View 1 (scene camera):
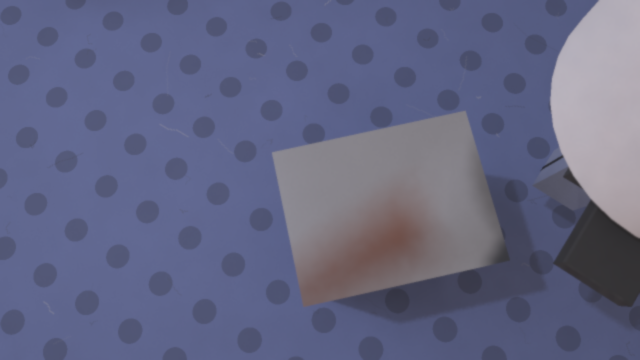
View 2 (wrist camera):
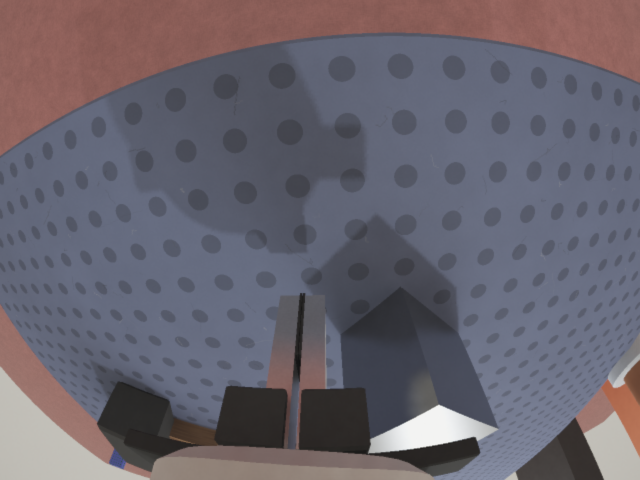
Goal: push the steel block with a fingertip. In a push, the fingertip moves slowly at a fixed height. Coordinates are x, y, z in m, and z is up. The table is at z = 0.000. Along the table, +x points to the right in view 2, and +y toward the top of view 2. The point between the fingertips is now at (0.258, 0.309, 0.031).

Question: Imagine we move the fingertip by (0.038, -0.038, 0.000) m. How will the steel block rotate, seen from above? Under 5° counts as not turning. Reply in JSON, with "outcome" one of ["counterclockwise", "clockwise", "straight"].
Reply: {"outcome": "straight"}

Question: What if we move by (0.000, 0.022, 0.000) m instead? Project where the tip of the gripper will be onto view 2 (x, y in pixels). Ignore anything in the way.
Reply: (302, 264)
